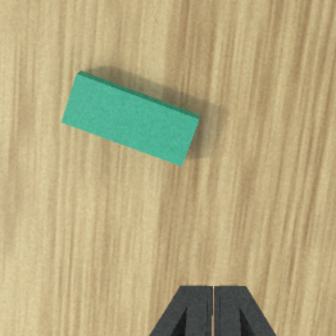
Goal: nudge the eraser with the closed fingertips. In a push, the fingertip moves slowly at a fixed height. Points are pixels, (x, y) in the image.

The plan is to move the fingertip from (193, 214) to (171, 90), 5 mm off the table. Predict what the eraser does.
It slides, and turns counterclockwise by about 50° (seen from above).
